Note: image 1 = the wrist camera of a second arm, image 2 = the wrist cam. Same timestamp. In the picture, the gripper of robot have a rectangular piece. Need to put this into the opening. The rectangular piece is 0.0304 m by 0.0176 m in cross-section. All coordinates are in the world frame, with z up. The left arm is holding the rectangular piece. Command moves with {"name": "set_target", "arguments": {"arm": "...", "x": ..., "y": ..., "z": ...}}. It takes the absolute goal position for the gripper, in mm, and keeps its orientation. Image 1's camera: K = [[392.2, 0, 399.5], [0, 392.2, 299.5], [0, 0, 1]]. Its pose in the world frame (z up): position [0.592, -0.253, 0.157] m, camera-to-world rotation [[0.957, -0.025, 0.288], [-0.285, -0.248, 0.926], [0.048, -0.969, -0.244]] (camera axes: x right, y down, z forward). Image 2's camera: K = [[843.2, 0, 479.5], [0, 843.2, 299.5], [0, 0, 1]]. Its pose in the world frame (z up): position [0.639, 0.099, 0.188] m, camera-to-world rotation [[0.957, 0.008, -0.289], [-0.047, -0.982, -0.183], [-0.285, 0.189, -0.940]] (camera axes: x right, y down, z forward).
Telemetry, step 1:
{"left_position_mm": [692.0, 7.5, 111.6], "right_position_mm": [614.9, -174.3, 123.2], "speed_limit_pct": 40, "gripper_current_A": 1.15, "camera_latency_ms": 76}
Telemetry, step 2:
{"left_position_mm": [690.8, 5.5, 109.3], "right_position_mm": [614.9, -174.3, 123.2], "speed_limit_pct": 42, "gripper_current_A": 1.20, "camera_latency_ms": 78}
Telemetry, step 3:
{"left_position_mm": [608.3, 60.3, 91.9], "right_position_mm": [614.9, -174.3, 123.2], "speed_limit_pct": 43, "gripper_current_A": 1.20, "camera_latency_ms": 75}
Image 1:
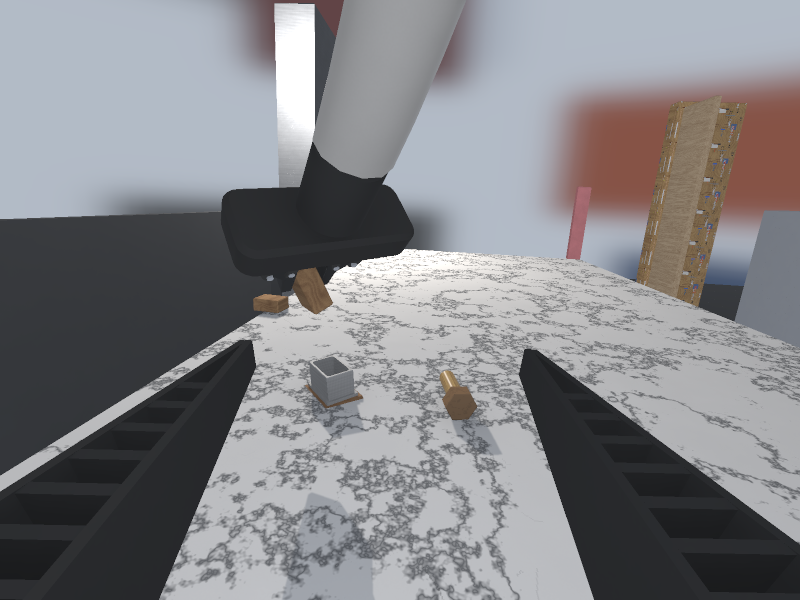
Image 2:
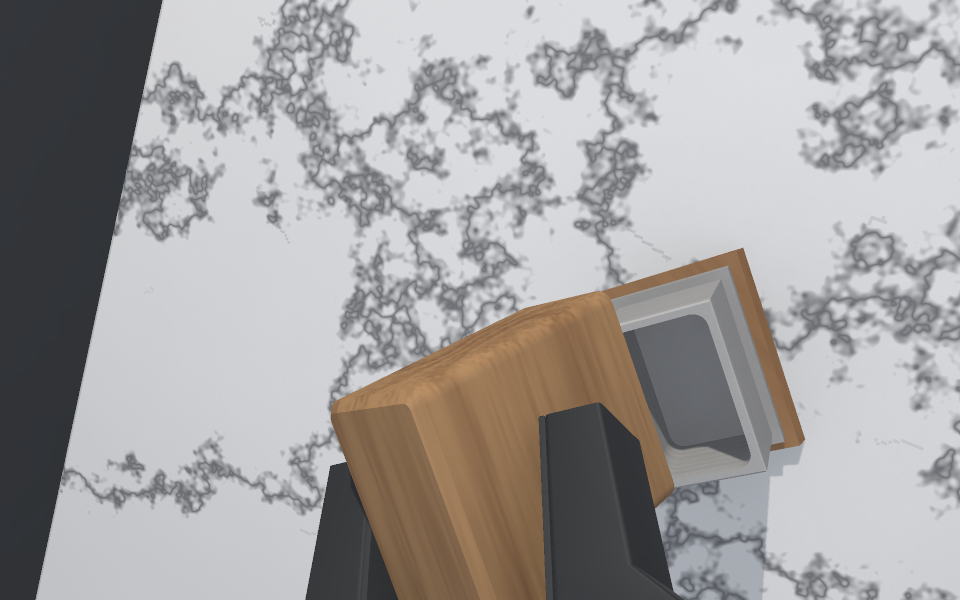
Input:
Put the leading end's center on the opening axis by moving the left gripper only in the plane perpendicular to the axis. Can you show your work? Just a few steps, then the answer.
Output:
Now at [608.3, 60.3, 91.9]
Move by [4.7, -16.4, 0.0]
x: 608.3 + 4.7 = 613.0
y: 60.3 - 16.4 = 43.9
z: 91.9 + 0.0 = 91.9
Answer: {"name": "set_target", "arguments": {"arm": "left", "x": 613.0, "y": 43.9, "z": 91.9}}

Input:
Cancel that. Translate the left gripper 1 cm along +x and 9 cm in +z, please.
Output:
{"name": "set_target", "arguments": {"arm": "left", "x": 618.3, "y": 60.3, "z": 181.9}}

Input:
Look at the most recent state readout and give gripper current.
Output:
1.20 A
